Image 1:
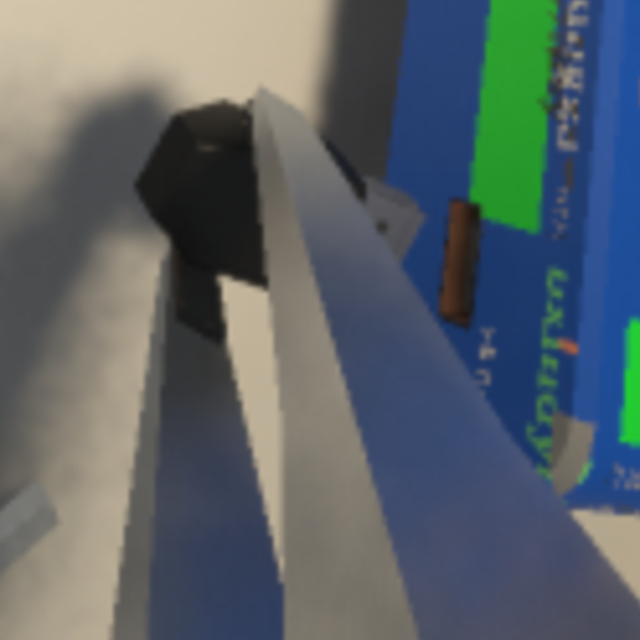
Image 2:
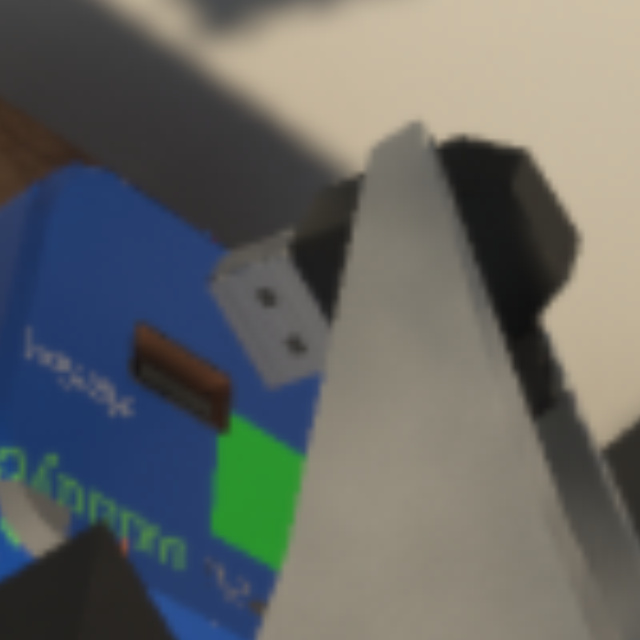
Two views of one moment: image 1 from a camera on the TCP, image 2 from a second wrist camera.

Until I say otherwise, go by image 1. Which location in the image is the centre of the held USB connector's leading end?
[393, 247]
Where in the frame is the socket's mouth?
[460, 261]
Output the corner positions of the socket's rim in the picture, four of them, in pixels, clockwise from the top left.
[452, 201], [481, 209], [469, 325], [440, 314]
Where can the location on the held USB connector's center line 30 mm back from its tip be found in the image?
[200, 177]
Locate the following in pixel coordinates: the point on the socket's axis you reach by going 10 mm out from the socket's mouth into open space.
[396, 248]
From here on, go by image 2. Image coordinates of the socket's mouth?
[182, 377]
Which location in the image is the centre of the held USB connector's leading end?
[244, 321]
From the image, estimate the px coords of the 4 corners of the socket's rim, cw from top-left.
[139, 323], [230, 380], [225, 431], [131, 374]
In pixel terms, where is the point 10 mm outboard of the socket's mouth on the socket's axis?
[253, 337]
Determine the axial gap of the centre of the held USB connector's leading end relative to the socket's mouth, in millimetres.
8.7 mm
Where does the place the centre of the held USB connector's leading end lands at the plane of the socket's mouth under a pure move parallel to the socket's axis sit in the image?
[183, 356]
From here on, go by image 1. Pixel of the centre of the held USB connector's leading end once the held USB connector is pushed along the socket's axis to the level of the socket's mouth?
[449, 259]
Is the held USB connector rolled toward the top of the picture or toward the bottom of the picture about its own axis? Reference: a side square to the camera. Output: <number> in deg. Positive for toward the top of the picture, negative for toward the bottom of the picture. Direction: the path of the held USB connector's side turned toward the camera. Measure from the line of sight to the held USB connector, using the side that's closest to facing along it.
-24
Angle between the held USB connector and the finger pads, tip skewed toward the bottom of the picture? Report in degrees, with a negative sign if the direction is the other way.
0
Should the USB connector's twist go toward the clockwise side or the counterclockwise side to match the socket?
counterclockwise
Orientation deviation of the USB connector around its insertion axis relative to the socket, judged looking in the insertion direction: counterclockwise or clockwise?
clockwise
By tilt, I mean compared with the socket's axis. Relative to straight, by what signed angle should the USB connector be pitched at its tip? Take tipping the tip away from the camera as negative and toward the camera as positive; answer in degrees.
+5°
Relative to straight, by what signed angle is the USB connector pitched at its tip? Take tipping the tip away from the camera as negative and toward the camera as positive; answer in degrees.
-5°
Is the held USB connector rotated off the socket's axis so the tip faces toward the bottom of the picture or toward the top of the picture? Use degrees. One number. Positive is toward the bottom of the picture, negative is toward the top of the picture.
6
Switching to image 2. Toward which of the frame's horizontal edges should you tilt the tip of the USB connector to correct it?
Toward the bottom edge
